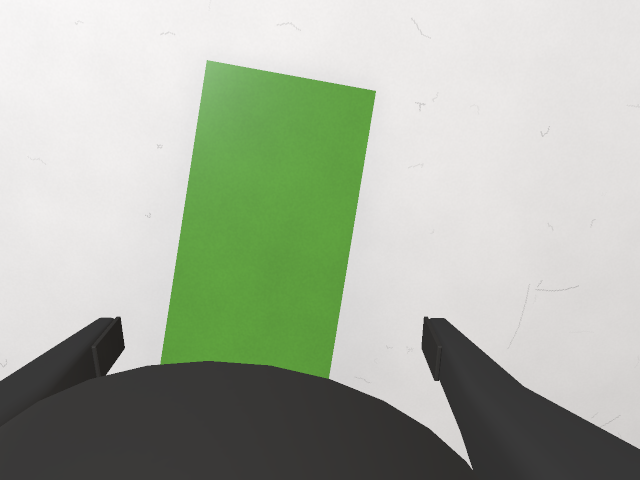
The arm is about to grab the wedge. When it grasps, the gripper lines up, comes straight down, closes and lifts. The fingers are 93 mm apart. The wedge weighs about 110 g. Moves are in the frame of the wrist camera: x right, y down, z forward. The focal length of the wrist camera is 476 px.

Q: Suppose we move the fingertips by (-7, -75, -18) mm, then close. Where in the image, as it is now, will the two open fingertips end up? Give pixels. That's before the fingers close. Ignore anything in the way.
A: (71, 68) and (411, 70)

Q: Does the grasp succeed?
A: No
